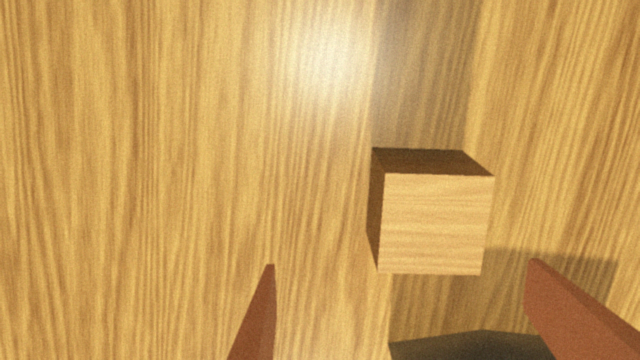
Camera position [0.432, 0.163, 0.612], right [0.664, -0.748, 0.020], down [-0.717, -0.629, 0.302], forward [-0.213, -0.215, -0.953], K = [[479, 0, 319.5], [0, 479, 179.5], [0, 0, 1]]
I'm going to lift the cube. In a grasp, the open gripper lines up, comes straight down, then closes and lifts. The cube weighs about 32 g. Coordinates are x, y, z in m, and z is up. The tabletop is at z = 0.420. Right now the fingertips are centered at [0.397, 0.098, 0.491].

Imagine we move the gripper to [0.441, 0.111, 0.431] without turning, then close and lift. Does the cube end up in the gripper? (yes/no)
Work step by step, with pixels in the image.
Open fingertips: [334, 106] and [522, 103]
Their height above the table: 0.011 m
Way in: clear.
Between the pads: nothing. They close 0.010 m to the side of it.
Answer: no

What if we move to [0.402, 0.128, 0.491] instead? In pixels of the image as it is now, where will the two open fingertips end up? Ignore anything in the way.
[201, 211] and [466, 205]

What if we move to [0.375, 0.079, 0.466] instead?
[282, 322] and [483, 317]

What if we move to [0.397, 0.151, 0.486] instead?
[125, 164] and [388, 159]

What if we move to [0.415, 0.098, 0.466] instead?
[316, 211] and [533, 206]

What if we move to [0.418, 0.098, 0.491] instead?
[326, 236] and [583, 231]

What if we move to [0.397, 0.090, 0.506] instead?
[293, 335] and [568, 328]

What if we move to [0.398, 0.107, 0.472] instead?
[261, 237] and [484, 233]

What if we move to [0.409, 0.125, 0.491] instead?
[229, 197] and [495, 191]
